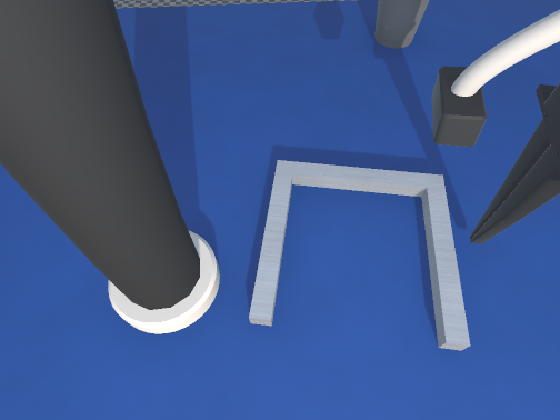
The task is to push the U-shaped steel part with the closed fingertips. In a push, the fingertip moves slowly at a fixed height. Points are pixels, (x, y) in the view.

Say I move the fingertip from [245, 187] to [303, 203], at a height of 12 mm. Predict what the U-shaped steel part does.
It slides along with almost no turn.
